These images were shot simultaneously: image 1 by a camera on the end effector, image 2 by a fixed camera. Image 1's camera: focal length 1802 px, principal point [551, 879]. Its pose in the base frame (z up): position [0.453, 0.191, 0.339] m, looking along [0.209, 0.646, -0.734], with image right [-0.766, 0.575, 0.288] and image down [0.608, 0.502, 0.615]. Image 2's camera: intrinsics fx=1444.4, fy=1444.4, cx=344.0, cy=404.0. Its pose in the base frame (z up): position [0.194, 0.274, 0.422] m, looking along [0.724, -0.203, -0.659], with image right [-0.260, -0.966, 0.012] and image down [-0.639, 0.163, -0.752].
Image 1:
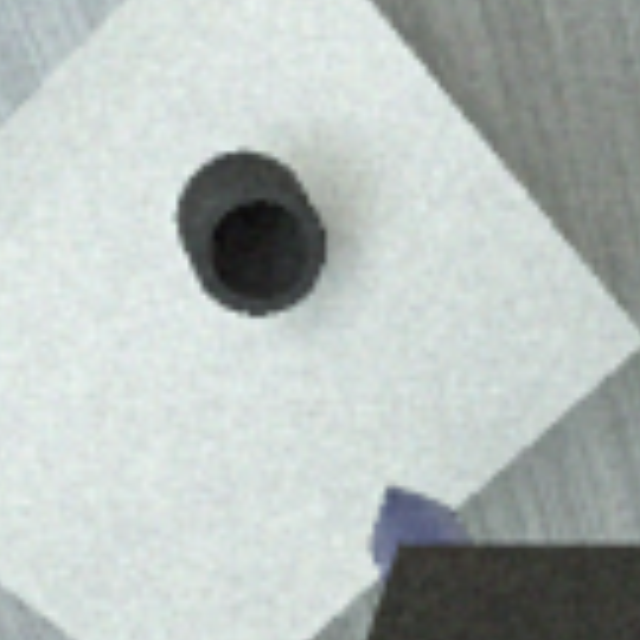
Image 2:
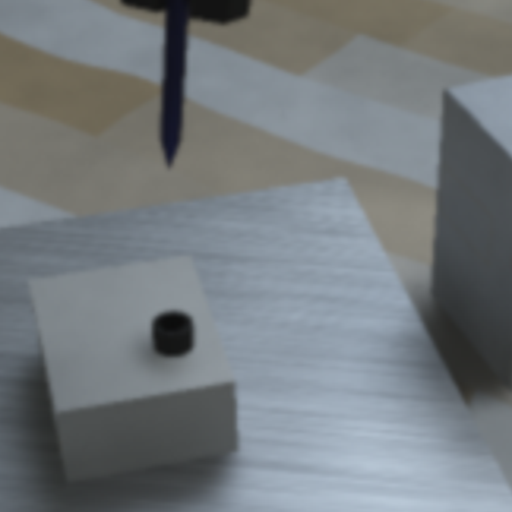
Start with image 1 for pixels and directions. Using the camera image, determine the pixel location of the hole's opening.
[259, 251]
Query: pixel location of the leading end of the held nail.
[391, 491]
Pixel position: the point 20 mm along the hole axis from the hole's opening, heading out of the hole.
[311, 359]
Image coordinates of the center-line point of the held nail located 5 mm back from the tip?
[409, 525]
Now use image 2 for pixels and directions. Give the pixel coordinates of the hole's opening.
[172, 322]
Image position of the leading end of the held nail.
[169, 167]
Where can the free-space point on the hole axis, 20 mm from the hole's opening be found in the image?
[166, 254]
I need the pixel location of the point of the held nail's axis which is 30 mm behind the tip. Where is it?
[175, 44]
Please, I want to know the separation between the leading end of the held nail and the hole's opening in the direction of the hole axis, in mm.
44 mm
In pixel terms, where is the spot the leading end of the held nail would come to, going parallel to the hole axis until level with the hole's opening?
[181, 324]
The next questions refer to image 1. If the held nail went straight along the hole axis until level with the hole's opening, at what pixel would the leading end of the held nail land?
[255, 217]
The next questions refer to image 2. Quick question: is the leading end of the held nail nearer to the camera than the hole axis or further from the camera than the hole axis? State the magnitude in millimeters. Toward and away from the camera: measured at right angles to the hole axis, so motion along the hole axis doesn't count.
Nearer, 1 mm
